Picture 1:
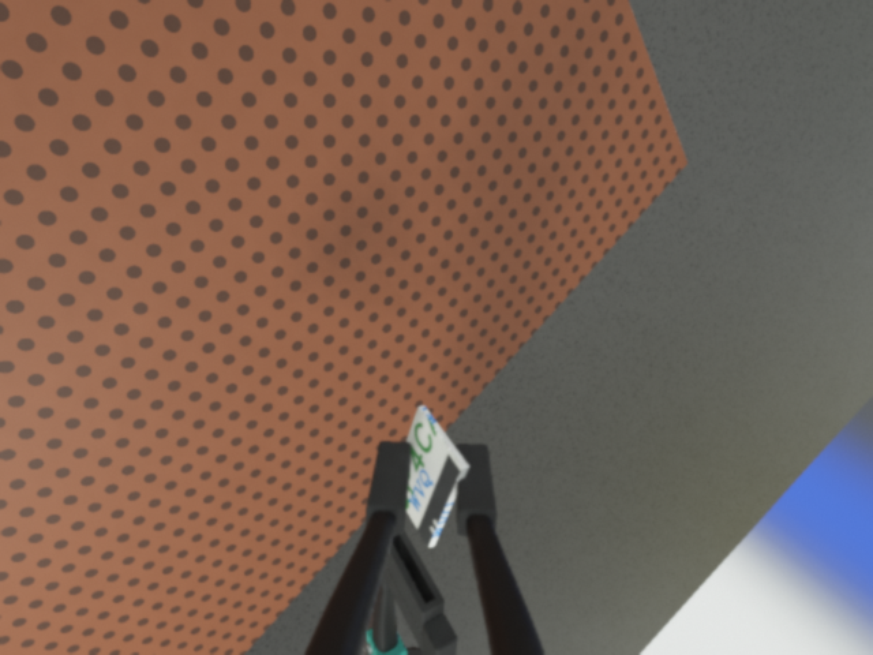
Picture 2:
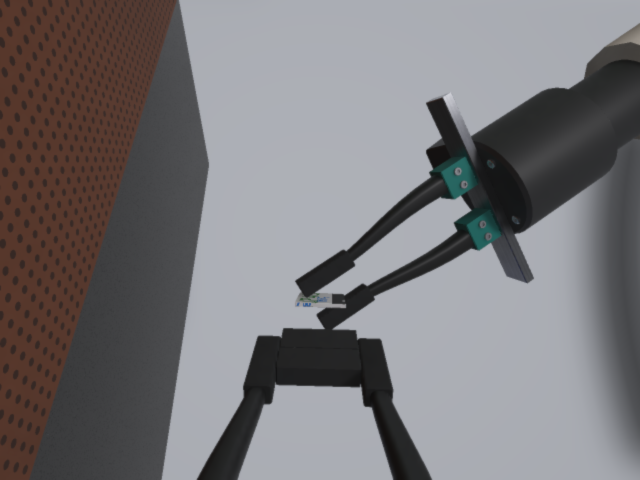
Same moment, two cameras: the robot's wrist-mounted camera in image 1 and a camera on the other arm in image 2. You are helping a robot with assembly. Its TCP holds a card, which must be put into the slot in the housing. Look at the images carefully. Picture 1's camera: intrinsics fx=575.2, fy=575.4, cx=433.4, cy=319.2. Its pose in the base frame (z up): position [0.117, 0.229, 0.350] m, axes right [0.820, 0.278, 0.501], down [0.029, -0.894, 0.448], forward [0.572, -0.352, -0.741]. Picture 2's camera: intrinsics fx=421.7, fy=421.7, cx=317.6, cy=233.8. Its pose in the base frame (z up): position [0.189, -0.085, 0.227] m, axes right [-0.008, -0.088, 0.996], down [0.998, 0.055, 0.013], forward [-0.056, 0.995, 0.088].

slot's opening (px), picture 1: (411, 567)
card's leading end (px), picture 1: (411, 514)
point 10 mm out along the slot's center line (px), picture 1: (411, 550)
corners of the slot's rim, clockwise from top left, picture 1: (389, 538), (399, 534), (435, 598), (425, 604)
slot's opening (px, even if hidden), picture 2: (319, 337)
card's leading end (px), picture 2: (320, 305)
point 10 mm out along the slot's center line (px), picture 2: (319, 325)
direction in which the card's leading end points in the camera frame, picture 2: [-0.03, 0.01, -1.00]
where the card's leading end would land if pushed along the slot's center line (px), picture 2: (319, 337)
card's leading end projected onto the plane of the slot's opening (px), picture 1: (411, 567)

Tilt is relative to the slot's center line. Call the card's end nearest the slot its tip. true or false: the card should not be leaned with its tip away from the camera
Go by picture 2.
false

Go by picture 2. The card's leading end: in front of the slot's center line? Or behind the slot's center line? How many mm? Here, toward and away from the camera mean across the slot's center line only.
in front, 0.1 mm

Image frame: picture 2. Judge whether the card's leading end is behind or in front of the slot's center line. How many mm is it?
in front, 0.1 mm

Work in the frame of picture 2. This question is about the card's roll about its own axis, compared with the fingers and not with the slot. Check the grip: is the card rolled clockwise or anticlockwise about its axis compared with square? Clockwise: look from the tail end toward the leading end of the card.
anticlockwise

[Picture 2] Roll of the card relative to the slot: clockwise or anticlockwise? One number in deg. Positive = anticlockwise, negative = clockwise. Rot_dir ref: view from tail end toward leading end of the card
0

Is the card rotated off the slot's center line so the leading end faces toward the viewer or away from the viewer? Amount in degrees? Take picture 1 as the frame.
toward, 7°

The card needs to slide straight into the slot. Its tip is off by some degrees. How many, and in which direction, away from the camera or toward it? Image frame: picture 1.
7 degrees, toward the camera.
